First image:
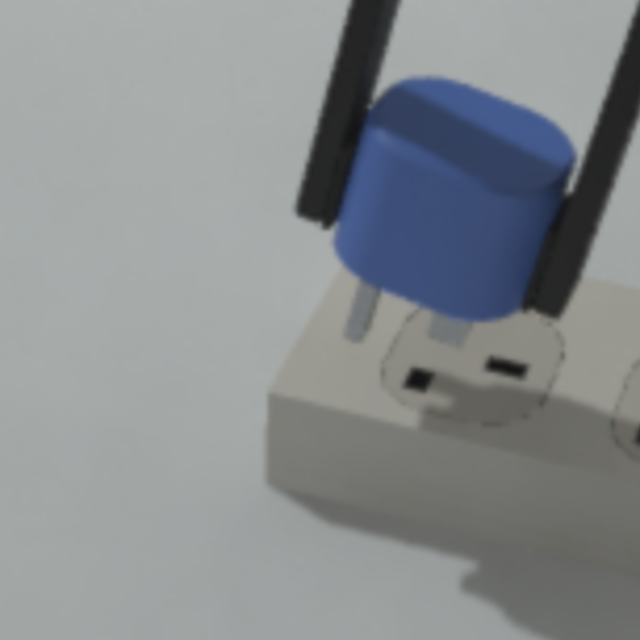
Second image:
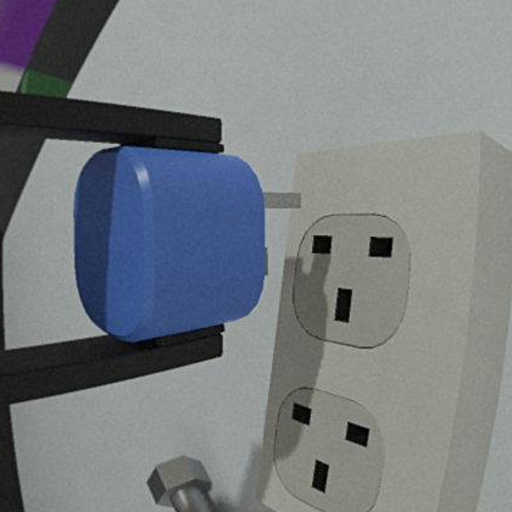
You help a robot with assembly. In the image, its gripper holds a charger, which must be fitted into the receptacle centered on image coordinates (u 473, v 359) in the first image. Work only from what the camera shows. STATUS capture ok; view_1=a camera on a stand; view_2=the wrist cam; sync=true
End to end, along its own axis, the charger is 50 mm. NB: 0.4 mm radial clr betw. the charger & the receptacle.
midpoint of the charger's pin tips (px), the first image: [413, 325]
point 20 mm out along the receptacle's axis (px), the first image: [479, 288]
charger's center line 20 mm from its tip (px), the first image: [437, 250]
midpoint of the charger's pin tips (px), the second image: [264, 234]
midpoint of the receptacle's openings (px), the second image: [346, 279]
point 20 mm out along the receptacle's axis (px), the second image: [295, 273]
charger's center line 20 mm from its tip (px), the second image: [209, 237]
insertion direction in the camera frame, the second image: [0.74, 0.18, 0.65]
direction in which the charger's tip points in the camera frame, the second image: [0.68, 0.00, 0.73]
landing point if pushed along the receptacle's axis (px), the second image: [310, 242]
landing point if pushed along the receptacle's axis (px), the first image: [409, 393]

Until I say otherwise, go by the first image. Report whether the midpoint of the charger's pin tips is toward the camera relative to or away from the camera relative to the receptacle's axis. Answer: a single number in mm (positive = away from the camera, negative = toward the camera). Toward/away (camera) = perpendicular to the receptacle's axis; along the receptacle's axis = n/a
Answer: -13.1

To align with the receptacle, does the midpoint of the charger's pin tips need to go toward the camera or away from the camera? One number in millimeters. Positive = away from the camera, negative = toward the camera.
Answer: 13.1

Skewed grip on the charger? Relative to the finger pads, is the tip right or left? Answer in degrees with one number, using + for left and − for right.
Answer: 0

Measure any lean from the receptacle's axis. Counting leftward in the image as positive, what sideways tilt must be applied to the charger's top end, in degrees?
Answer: 11°

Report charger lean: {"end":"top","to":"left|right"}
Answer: {"end":"top","to":"right"}

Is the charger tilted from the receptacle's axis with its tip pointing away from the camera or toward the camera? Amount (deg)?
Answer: toward, 3 degrees

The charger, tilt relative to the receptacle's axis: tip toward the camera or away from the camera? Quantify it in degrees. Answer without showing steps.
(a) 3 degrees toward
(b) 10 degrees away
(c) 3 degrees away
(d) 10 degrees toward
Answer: a

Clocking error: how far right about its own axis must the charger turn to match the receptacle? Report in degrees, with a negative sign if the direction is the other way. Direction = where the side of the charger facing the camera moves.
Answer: 1

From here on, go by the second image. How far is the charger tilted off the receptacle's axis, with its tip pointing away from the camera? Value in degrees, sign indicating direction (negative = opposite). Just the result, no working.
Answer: 6

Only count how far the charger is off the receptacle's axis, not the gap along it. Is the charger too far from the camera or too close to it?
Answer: Too far from the camera, by 16.6 mm.

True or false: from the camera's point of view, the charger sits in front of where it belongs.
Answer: False
